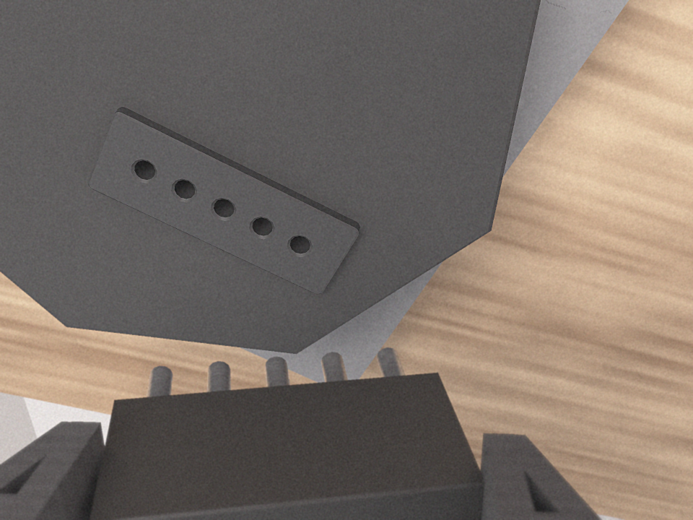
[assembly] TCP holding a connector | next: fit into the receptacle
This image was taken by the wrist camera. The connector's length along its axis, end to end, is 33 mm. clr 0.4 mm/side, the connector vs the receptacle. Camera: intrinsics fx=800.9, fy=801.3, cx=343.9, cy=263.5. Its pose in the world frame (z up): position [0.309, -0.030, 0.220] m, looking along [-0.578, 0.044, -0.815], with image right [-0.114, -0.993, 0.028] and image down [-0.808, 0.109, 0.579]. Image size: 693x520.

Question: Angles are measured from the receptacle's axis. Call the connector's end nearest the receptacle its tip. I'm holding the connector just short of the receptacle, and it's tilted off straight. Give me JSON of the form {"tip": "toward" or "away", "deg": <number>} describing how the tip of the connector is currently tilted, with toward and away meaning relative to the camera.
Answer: {"tip": "away", "deg": 9.8}

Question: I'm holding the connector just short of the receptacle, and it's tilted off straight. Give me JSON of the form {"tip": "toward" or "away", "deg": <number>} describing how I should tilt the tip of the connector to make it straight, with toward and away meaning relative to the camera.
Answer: {"tip": "toward", "deg": 9.8}

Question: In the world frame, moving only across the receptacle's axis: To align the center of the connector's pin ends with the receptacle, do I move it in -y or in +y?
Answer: +y

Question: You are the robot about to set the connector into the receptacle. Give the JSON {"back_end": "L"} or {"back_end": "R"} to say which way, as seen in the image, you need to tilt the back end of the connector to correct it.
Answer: {"back_end": "L"}

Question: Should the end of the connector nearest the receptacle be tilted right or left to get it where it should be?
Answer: right

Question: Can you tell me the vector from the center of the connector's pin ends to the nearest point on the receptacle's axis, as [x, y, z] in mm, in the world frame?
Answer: [2.9, 16.1, -1.8]

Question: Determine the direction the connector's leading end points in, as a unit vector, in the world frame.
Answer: [-0.14, 0.13, -0.98]

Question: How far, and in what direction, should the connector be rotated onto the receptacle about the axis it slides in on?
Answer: 27.7 degrees clockwise

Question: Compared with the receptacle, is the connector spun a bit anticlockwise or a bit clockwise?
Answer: anticlockwise

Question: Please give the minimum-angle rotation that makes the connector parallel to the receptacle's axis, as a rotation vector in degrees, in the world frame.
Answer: [-13, -5, 1]

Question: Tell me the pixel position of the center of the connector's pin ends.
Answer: [276, 365]

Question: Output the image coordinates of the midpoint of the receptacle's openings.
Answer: [223, 209]

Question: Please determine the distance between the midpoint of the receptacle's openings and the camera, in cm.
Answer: 15.2 cm

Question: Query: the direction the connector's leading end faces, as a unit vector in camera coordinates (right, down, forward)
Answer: [-0.14, -0.44, 0.89]

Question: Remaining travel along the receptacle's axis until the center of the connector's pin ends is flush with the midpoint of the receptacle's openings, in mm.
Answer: 43 mm

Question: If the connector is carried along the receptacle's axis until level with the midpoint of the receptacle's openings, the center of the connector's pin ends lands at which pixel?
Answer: [310, 218]

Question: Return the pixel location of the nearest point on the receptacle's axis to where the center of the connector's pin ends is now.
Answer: [161, 353]

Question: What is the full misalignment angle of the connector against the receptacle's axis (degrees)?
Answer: 13.6°
